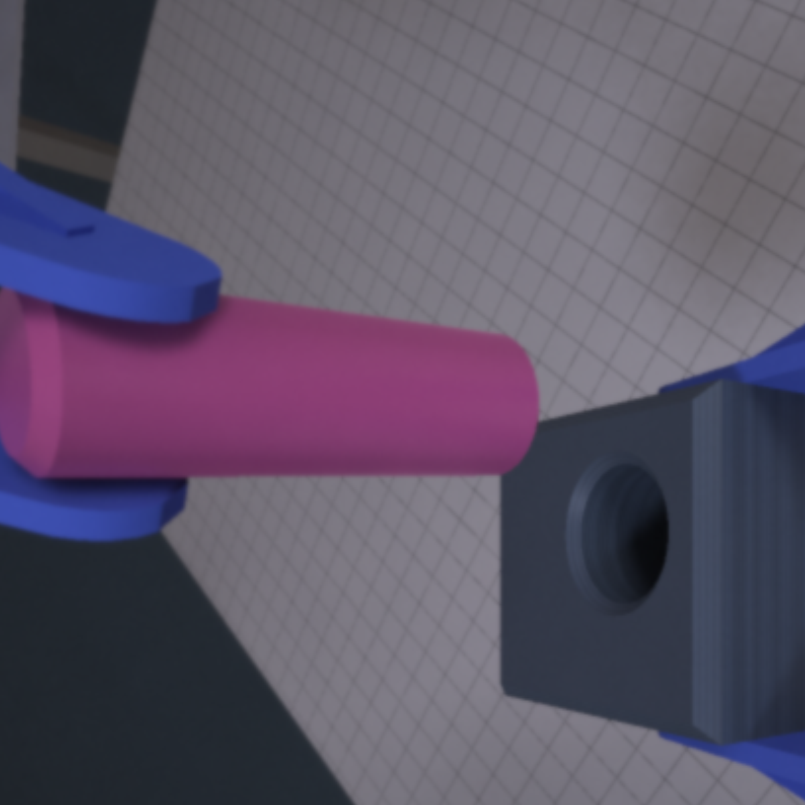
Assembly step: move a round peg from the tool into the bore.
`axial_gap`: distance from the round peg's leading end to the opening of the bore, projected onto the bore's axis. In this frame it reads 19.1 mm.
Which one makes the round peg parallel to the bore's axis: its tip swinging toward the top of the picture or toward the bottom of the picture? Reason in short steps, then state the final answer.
Tip at (502, 406)
30 mm back along its center line: (166, 383)
If it were straight, that would be at (149, 362)
The difference has a component of 23.7 px toward the bottom of the picture
At about 14.28 px/mm, that's 23.7 / 14.28 = 1.7 mm
Its tail end leans asin(1.7 / 30) = 3° that way, so its tip points toward the top of the picture
So: Down
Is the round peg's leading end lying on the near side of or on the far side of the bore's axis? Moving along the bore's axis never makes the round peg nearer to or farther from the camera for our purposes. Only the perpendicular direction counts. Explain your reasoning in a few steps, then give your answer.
Tip at (502, 406), bore at (613, 533)
Gap along the axis ≈ 19.1 mm
Pushed straight in, it lands at (657, 425)
Its miss has a component of 35.3 px to the near side
Scale that way ≈ 5.85 px/mm
Offset = 35.3 / 5.85 = 6.0 mm
So: Near side
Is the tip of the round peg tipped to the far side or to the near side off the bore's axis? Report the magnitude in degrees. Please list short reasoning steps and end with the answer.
If it were straight, the round peg would be seen about 59° from end-on
It's seen about 51° from end-on
Its tail end leans 59 - 51 = 8° to the near side, so its tip points to the far side
So: 8 degrees to the far side
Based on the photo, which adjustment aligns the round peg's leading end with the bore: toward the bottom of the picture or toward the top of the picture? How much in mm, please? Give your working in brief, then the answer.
Tip at (502, 406), bore at (613, 533)
Gap along the axis ≈ 19.1 mm
Pushed straight in, it lands at (657, 425)
Its miss has a component of 111.2 px toward the top of the picture
Scale that way ≈ 9.17 px/mm
Offset = 111.2 / 9.17 = 12.1 mm
So: 12.1 mm down
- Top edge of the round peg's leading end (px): (503, 349)
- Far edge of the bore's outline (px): (572, 527)
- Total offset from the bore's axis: 13.5 mm
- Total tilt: 9 degrees
